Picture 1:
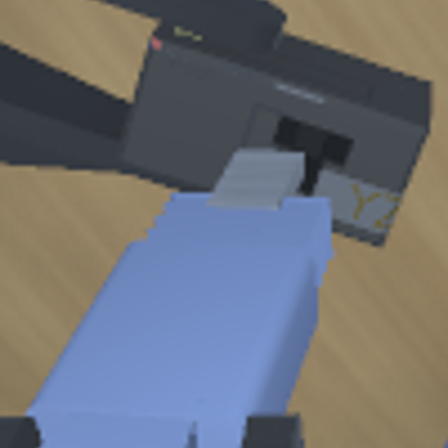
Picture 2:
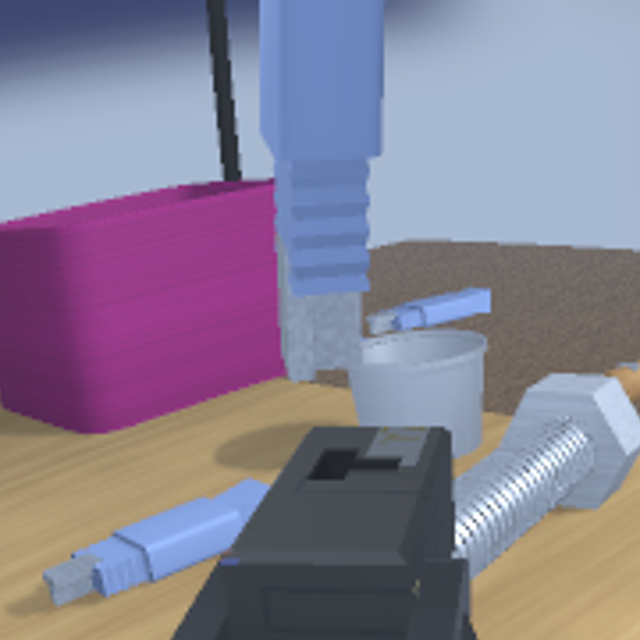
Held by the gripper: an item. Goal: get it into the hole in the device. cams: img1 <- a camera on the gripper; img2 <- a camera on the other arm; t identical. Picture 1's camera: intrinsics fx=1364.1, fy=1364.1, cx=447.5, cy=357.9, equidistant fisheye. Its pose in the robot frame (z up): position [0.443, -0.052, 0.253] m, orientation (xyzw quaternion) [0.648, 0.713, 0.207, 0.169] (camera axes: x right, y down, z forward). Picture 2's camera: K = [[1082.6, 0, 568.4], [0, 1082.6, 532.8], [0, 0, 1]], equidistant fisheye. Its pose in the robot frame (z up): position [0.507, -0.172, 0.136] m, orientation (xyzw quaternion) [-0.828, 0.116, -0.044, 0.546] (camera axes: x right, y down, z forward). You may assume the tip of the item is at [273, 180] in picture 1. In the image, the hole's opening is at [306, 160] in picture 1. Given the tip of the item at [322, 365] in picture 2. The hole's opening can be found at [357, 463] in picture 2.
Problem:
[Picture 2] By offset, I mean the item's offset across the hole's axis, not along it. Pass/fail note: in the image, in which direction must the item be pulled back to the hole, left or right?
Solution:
Right
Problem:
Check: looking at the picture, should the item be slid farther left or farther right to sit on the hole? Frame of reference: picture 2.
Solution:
Farther right
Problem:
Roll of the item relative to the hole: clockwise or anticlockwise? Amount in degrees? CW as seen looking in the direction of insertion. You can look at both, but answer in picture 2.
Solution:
Anticlockwise, 21°
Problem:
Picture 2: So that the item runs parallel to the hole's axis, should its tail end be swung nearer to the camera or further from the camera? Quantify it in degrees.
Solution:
Further, 6°
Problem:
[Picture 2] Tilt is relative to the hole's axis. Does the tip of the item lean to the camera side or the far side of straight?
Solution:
It leans to the far side, by 6°.
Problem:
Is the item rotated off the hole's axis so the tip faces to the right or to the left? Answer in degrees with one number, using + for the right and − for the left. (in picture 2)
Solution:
-2
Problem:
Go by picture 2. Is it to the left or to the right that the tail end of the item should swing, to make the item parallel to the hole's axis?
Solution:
Left
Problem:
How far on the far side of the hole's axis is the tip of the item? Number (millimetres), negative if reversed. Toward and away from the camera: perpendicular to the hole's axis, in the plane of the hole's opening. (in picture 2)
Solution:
-2.7
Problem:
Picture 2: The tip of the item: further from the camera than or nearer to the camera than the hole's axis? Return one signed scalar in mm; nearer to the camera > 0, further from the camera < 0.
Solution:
2.7
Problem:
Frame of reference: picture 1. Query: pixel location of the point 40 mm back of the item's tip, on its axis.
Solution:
[174, 381]
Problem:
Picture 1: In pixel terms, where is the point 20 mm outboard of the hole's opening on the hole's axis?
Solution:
[287, 237]
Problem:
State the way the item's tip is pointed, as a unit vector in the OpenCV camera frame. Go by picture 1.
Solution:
[0.12, -0.56, 0.82]
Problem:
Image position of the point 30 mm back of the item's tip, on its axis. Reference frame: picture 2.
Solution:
[317, 74]
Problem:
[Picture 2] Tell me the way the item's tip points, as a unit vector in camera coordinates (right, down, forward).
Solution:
[-0.06, 0.86, 0.50]
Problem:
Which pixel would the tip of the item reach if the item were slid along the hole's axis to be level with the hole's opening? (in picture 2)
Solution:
[331, 474]
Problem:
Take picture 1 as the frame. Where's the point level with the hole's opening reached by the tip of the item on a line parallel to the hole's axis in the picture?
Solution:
[286, 136]
